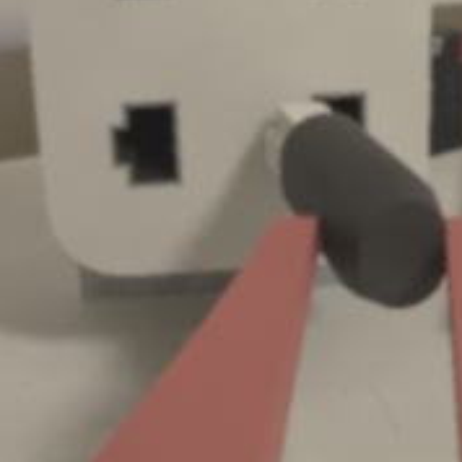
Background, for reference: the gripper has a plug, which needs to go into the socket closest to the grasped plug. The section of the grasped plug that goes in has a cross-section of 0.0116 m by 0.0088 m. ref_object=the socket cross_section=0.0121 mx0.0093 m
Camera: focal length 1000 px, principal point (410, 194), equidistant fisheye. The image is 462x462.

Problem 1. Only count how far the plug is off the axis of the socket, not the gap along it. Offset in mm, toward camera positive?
1.9 mm
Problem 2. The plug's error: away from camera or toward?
Toward the camera.
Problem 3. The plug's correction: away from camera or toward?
Away from the camera.
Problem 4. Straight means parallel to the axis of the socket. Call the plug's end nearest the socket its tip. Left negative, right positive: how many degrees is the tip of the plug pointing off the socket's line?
-8°
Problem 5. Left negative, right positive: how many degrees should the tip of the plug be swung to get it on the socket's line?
8°
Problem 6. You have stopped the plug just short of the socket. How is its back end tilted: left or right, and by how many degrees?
Right, 8°
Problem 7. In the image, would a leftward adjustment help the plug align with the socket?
No
